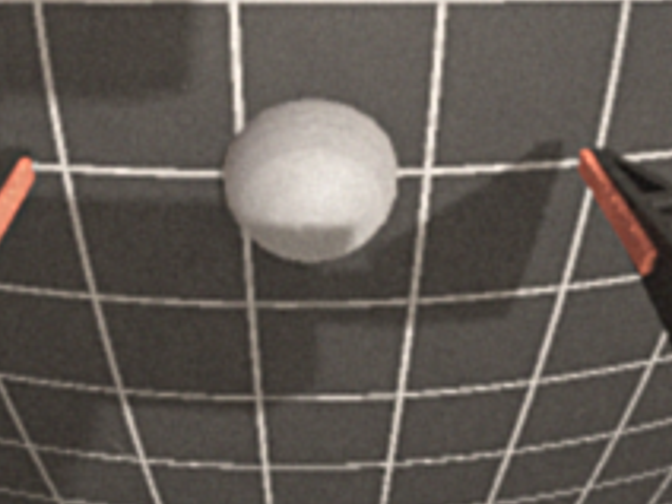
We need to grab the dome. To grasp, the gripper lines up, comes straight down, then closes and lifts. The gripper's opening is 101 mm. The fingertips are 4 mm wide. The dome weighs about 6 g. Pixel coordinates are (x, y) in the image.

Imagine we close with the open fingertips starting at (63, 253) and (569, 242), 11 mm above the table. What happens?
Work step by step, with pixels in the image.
Way in: clear.
The fingers overlap it by 2 mm from their tips.
They only catch its edge, so the first finger pushes it aside.
Answer: A finger catches its edge, and pushes it aside.
